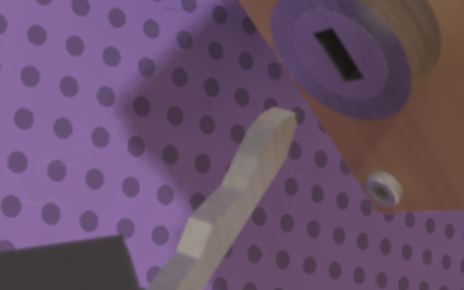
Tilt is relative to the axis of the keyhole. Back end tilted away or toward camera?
toward
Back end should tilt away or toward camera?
away
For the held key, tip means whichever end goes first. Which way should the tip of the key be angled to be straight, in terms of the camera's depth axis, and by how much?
Toward the camera, 5°
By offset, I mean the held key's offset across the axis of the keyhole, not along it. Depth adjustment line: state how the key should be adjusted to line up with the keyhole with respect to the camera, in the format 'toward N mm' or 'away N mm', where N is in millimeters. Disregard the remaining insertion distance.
toward 2.3 mm
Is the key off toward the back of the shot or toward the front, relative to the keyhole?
Toward the back
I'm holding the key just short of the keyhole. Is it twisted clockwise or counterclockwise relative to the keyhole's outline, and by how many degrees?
Clockwise, 33 degrees.
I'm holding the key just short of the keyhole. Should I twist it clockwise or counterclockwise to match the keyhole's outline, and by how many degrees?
Counterclockwise, 33 degrees.
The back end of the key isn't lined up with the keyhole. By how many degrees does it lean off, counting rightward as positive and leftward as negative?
+6°
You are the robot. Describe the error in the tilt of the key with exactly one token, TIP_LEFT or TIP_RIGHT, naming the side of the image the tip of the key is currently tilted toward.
TIP_LEFT
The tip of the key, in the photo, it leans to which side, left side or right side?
left
